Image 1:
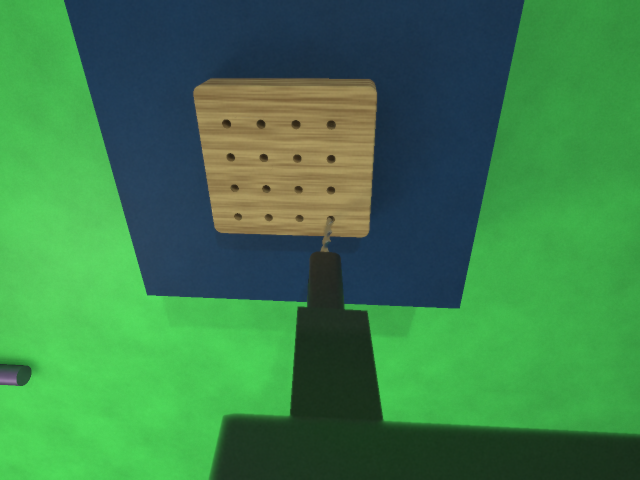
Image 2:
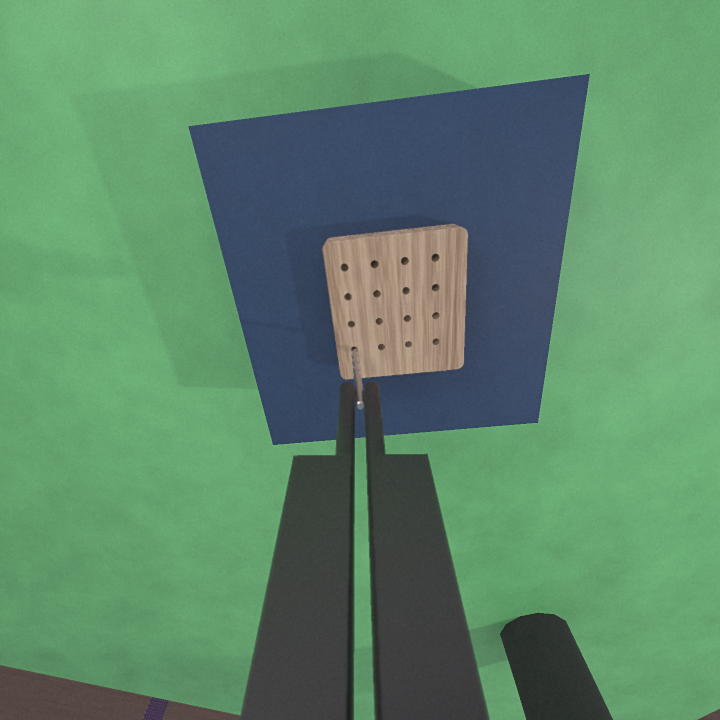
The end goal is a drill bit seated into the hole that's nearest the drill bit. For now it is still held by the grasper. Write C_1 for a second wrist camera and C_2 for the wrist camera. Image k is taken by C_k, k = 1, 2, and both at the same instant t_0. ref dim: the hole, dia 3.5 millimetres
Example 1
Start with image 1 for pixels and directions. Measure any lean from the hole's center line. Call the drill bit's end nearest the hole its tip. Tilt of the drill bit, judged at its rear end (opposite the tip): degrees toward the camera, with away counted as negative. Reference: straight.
3°
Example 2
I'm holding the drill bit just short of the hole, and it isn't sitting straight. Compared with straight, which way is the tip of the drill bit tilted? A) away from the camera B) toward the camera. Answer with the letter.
A
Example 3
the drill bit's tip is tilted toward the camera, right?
no
